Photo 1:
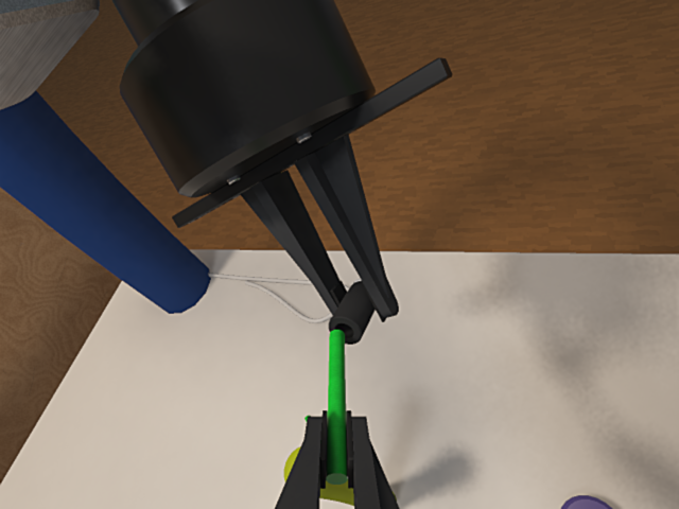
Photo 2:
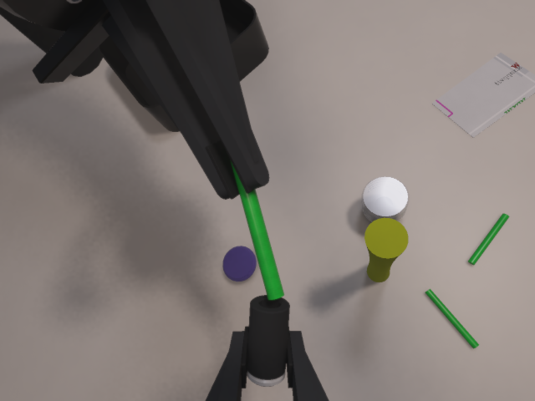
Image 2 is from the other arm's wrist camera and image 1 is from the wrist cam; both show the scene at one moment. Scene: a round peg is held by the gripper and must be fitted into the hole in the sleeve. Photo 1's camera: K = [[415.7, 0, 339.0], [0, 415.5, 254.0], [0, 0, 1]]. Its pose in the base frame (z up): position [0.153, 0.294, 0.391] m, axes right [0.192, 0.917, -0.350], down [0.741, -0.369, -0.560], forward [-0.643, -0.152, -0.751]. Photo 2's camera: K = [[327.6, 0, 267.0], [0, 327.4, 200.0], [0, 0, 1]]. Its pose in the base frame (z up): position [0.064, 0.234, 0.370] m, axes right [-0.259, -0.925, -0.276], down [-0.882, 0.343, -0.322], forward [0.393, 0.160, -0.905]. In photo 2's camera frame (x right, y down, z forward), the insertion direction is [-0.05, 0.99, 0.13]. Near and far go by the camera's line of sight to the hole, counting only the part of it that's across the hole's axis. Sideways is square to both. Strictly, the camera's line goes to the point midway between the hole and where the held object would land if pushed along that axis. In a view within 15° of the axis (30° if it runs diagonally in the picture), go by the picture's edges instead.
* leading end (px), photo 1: [336, 335]
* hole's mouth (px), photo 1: [344, 331]
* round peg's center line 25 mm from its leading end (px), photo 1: [336, 392]
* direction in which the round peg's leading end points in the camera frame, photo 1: [-0.01, -0.55, 0.83]
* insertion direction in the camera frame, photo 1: [0.37, -0.51, 0.77]
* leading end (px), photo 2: [276, 296]
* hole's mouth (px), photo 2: [270, 302]
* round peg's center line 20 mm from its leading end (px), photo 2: [260, 238]
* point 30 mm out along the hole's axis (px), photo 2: [275, 213]
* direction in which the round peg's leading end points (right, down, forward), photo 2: [0.27, 0.96, -0.07]
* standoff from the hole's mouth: 2.5 mm
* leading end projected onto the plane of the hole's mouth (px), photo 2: [275, 304]
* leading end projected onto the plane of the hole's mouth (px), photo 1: [339, 330]

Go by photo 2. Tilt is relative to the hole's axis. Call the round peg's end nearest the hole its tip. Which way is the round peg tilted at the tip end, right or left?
Right

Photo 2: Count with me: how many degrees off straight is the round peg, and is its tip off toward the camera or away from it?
11 degrees, toward the camera.

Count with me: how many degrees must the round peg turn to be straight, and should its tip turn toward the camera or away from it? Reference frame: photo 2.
11 degrees, away from the camera.

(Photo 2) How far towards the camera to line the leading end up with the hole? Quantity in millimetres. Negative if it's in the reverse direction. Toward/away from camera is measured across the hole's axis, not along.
-0.6
